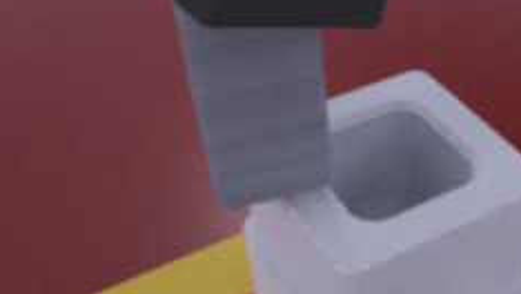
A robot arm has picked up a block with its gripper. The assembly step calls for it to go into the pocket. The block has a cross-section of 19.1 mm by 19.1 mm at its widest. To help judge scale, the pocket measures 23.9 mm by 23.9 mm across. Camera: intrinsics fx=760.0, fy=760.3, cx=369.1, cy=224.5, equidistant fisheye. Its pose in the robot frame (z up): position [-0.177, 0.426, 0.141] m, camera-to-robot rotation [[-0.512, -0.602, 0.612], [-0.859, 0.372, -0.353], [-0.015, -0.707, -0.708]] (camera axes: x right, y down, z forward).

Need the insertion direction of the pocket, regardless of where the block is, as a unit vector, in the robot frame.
[0.00, 0.00, -1.00]
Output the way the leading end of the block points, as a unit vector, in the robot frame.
[-0.05, -0.01, -1.00]
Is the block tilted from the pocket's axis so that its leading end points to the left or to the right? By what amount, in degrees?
right, 2 degrees
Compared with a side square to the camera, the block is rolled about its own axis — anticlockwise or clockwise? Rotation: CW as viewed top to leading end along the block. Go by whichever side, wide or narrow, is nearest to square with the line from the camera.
anticlockwise
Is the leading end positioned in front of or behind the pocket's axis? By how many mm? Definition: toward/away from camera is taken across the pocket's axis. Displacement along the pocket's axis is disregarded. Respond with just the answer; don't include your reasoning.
in front, 2 mm
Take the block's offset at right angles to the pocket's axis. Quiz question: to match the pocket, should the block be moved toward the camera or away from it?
Away from it
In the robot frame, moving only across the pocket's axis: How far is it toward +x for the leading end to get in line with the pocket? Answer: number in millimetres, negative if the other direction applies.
-7
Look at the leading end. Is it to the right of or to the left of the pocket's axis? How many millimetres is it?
left, 20 mm
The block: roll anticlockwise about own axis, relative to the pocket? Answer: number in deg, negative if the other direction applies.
-13
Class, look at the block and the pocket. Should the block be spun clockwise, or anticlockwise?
anticlockwise
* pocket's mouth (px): (388, 155)
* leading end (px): (267, 164)
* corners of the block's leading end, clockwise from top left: (203, 145), (309, 121), (337, 185), (219, 214)
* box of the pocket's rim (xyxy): [293, 99, 486, 223]
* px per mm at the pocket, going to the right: 5.9
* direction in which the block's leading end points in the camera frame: [0.05, 0.73, 0.68]
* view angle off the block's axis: 53 degrees
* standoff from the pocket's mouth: 2 mm
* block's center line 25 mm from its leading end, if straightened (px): (250, 34)
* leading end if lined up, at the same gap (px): (388, 147)
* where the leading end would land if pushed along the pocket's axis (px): (268, 172)
